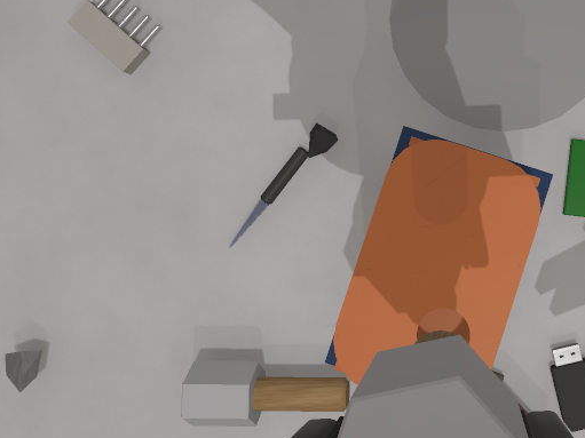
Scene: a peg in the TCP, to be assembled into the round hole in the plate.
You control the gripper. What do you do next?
It's lined up and straight, so slide it straight in.

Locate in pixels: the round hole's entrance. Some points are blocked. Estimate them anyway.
(443, 335)

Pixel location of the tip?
(440, 361)

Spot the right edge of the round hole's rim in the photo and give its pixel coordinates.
(470, 335)

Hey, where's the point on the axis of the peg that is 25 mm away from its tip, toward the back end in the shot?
(437, 386)

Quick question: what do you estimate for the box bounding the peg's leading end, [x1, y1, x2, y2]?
[415, 336, 465, 386]

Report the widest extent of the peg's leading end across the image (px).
50

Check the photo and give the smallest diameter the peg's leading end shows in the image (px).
49

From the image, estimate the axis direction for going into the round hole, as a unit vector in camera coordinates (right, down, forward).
[0.01, 0.05, 1.00]

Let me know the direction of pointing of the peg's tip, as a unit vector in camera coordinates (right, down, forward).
[0.01, 0.05, 1.00]

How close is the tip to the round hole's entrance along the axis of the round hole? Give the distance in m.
Can't tell exactly from nearly end-on: probably 0.0250 to 0.0480 m. A side view would help.

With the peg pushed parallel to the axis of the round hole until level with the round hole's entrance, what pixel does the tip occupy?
(443, 334)

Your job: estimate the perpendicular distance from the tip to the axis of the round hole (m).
0.0002
